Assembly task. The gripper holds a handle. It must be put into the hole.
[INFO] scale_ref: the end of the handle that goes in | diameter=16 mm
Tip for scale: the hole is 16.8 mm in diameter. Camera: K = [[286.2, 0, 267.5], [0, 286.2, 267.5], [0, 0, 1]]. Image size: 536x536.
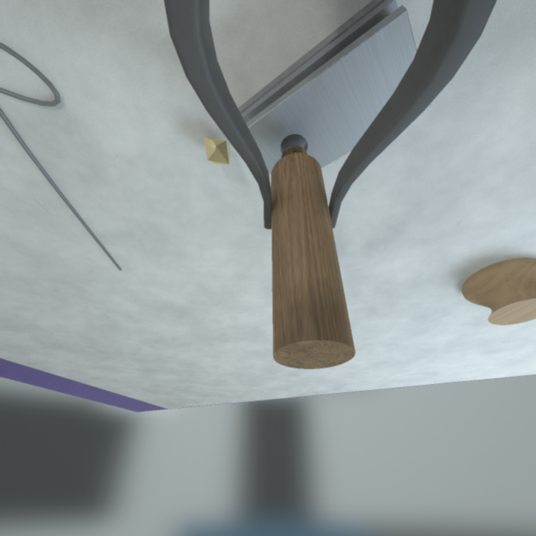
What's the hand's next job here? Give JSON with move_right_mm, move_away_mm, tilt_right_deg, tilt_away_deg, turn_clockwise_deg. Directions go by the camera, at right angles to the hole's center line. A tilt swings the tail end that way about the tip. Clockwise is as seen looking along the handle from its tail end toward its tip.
{"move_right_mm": 0.3, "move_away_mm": 0.1, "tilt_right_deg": 0, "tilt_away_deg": 0, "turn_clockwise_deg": 0}
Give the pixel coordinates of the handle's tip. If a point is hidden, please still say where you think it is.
x=294, y=157
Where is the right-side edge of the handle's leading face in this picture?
x=306, y=155
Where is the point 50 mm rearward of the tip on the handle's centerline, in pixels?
x=300, y=216
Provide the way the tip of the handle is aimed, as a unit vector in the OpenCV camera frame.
[0.00, -0.80, 0.60]
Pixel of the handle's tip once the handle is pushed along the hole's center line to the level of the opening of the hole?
x=293, y=147
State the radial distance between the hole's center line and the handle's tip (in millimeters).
0.4 mm
